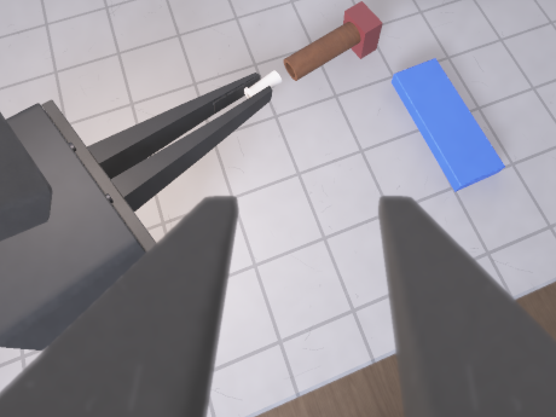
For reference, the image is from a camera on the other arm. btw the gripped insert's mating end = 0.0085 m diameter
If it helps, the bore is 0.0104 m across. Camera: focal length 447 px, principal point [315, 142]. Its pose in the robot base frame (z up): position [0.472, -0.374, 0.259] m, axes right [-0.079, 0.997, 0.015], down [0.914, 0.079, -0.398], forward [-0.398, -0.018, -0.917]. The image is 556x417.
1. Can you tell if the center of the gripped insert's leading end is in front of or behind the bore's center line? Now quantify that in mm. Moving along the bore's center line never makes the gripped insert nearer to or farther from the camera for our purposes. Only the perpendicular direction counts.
Unclear from this view: somewhere between 8.0 mm in front and 4.0 mm behind. I'd look again from closer, or from another side.

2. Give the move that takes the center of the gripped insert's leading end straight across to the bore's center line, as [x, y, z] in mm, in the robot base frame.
[0.2, 0.1, -1.1]

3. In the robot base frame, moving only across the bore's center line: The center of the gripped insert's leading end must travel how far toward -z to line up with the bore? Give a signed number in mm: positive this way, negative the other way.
1.1

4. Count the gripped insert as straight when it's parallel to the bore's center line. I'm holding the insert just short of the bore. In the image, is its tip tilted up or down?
Up

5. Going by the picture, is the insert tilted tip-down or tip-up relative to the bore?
tip-up

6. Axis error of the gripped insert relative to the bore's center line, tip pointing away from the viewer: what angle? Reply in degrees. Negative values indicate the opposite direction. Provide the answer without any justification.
2

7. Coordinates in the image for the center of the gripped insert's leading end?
[277, 76]

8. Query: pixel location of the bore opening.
[290, 70]

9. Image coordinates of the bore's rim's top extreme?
[286, 62]

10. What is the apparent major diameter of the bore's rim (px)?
17

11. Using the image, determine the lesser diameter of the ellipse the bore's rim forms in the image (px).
5

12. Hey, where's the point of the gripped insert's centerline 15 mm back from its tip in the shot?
[258, 89]

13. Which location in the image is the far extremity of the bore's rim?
[288, 71]

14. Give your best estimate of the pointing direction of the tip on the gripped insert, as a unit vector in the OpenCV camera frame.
[0.76, -0.60, 0.27]

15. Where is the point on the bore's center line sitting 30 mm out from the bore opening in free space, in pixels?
[249, 94]

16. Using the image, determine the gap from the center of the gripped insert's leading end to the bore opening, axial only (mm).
9.3

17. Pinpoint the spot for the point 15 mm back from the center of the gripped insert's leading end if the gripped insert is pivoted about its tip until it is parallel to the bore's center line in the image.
[257, 88]

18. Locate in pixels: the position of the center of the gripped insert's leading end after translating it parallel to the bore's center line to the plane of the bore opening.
[290, 68]
